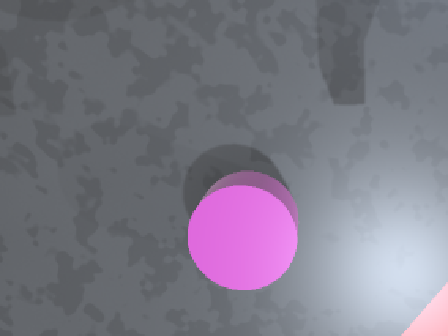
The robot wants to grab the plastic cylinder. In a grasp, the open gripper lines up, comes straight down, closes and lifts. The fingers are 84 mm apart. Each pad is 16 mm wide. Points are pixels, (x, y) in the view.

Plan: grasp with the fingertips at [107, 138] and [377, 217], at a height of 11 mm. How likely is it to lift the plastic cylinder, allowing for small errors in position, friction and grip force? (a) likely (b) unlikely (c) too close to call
c
